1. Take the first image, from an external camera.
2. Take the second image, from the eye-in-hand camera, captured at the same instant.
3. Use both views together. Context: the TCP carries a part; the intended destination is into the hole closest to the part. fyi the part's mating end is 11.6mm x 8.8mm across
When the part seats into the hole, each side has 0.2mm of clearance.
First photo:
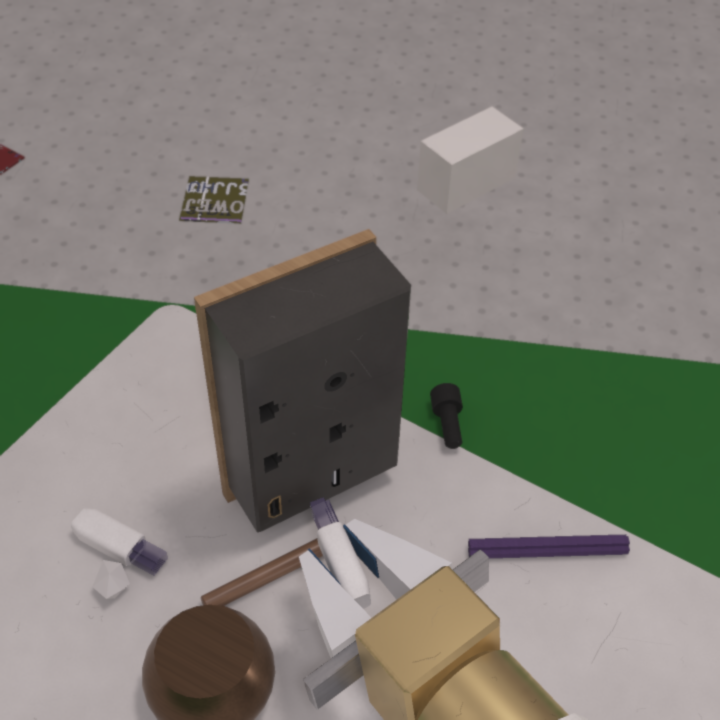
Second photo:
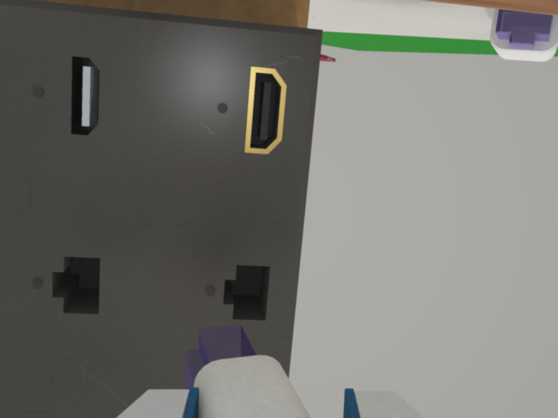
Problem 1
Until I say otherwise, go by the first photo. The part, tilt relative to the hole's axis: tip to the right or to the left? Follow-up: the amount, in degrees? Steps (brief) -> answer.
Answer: Tip at [317, 506]
50 mm back along its center line: [359, 600]
If it were straight, that would be at [375, 593]
The difference has a component of 17.6 px to the left
At about 2.4 px/mm, that's 17.6 / 2.4 = 7.3 mm
Its rear end leans asin(7.3 / 50) = 8° that way, so its tip points to the right
Answer: Right, 8 degrees

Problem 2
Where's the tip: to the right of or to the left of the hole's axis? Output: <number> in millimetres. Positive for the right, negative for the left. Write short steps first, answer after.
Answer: Tip at [317, 506], hole at [271, 462]
Gap along the axis ≈ 31.4 mm
Pushed straight in, it lands at [284, 456]
Its miss has a component of 14.6 px to the right
Scale that way ≈ 2.17 px/mm
Offset = 14.6 / 2.17 = 6.7 mm
Answer: 6.7

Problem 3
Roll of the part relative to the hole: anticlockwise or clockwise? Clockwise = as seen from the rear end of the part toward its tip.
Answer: Anticlockwise

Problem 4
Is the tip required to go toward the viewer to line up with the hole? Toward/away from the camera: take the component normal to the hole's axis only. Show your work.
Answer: The first photo: tip at [317, 506], hole at [271, 462]
The second photo: tip at [219, 360], hole at [251, 293]
Let g be the gap along the axis, d the offset away from the first photo's camera, and s the offset to the right in the first photo
s ≈ 6.7 mm
In the first photo it looks 27.8 mm out along the axis: 0.85 g + 0.53 d = 27.8
In the second photo it looks 9.3 mm out along the axis: 0.35 g - 0.93 d + 0.03 s = 9.3
Solving: g = 31.4 mm, d = 2.0 mm
Answer: Yes

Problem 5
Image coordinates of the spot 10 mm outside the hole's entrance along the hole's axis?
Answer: [281, 478]

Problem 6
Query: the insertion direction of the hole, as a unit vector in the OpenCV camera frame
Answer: [-0.51, -0.65, 0.56]

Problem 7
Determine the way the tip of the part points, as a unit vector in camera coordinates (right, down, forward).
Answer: [-0.38, -0.71, 0.60]

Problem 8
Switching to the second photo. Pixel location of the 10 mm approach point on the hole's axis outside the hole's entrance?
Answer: [254, 311]

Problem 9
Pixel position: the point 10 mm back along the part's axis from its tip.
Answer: [231, 392]

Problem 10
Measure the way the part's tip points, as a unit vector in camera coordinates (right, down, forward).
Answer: [-0.26, -0.21, 0.94]

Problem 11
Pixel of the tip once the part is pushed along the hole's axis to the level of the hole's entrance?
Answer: [217, 290]

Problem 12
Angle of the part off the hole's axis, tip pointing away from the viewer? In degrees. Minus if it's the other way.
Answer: -1
